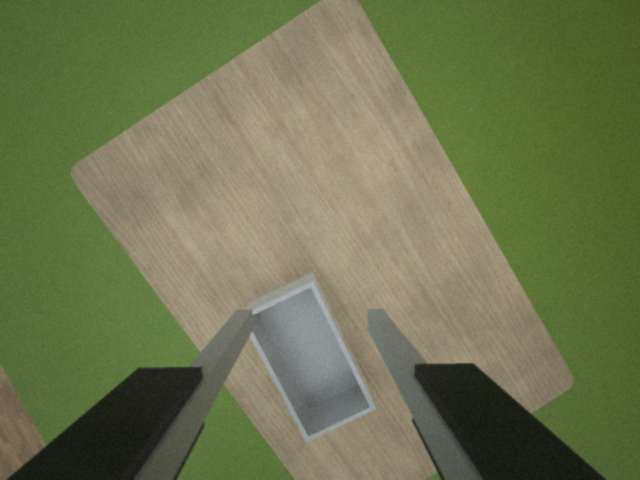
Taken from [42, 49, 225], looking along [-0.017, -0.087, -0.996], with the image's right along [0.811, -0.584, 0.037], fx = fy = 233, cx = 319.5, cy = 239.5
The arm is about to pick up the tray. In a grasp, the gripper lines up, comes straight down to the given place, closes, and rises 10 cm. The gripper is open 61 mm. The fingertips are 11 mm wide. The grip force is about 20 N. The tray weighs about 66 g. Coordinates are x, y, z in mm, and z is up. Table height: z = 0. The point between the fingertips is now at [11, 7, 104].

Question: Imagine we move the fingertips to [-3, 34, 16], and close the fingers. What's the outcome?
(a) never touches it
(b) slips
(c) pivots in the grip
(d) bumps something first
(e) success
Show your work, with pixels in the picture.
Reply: Open fingertips: [246, 264] and [314, 264]
Their height above the table: 16 mm
Way in: clear.
Between the pads: nothing. They close 5 mm to the side of it.
Answer: a

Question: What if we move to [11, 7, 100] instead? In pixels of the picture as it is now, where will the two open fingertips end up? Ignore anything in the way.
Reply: [255, 315] and [365, 315]

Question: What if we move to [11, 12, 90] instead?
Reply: [253, 303] and [357, 302]

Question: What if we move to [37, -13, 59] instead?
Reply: [314, 293] and [396, 293]

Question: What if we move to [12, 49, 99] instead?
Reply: [209, 253] and [323, 253]
